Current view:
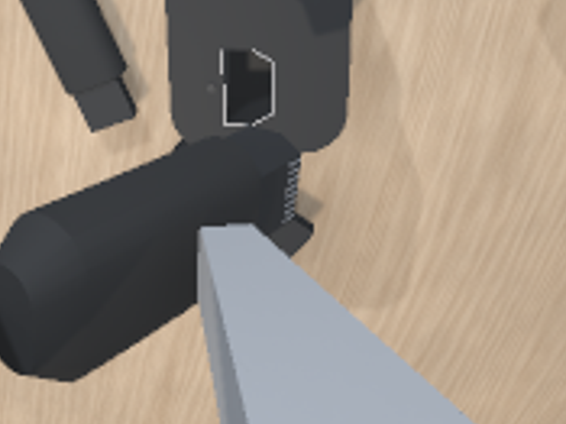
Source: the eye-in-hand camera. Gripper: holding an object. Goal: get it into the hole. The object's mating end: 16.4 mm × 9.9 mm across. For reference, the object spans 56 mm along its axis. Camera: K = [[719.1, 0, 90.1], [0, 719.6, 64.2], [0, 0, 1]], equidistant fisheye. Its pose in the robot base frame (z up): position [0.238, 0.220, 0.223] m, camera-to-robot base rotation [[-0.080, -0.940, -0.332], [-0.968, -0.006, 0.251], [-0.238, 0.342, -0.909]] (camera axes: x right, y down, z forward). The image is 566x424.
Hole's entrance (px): (248,88)
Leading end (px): (272,178)
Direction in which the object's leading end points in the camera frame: [0.70, -0.18, 0.69]
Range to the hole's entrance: 15.8 cm
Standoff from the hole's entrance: 40.3 mm
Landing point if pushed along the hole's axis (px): (274,88)
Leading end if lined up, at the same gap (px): (238,177)
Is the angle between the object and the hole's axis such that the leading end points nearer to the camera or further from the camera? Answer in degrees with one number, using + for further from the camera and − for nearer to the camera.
+7
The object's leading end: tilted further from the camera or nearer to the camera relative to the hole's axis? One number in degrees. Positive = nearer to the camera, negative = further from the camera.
-7
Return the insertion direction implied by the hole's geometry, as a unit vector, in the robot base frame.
[0.00, 0.00, -1.00]
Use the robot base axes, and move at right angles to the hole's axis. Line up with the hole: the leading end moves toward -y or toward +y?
+y
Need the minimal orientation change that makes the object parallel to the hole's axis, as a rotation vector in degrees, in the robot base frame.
[30, -7, 0]
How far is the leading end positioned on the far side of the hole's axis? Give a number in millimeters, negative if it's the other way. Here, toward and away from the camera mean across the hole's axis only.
-0.3
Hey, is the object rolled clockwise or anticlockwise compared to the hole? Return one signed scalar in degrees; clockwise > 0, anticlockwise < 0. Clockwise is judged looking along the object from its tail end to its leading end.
+2
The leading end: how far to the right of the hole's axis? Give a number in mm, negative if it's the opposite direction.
+5.8
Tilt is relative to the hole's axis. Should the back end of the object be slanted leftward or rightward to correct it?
It should be slanted rightward.
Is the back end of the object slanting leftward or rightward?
It slants leftward.
